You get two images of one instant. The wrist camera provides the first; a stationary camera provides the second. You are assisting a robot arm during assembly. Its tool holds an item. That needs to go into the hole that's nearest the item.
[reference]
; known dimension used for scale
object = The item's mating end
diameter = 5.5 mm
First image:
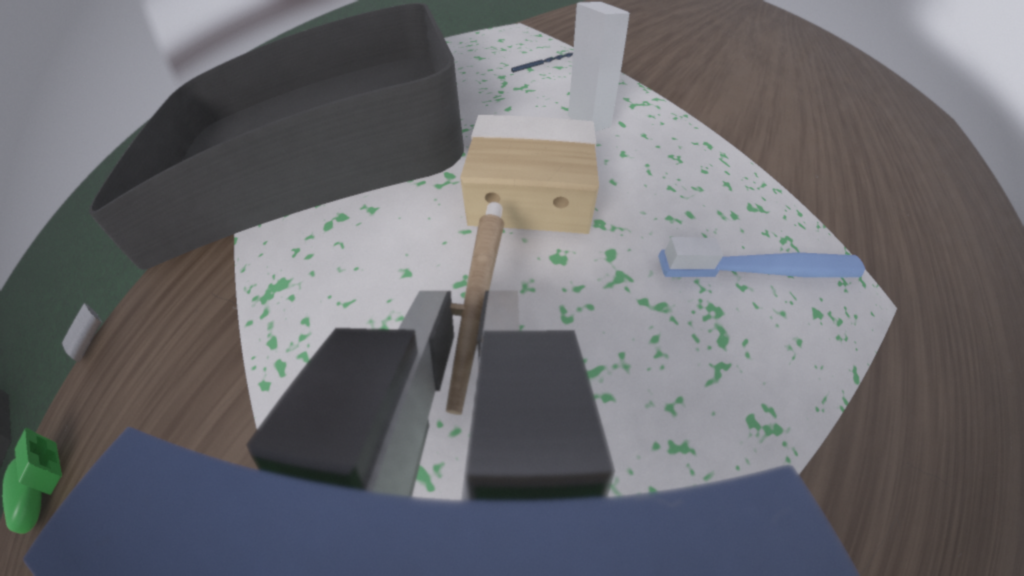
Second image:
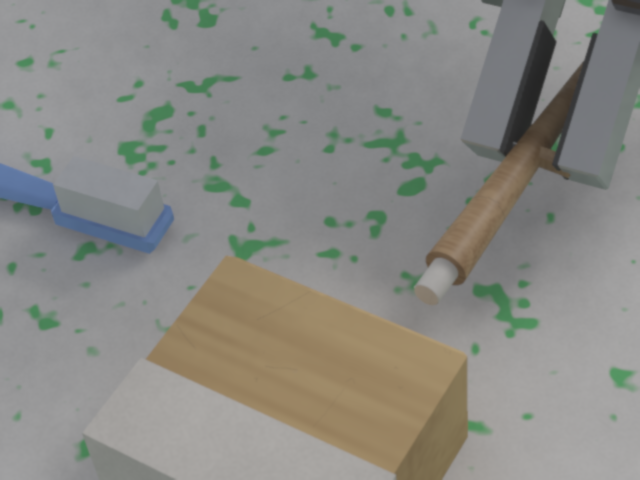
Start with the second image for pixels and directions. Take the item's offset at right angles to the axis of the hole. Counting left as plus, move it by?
-4.1 mm
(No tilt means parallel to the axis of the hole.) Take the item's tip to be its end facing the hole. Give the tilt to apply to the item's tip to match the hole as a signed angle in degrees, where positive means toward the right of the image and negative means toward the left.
+2.0°
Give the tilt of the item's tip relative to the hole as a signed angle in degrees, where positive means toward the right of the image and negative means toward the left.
-2.0°
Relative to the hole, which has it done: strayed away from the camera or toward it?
toward
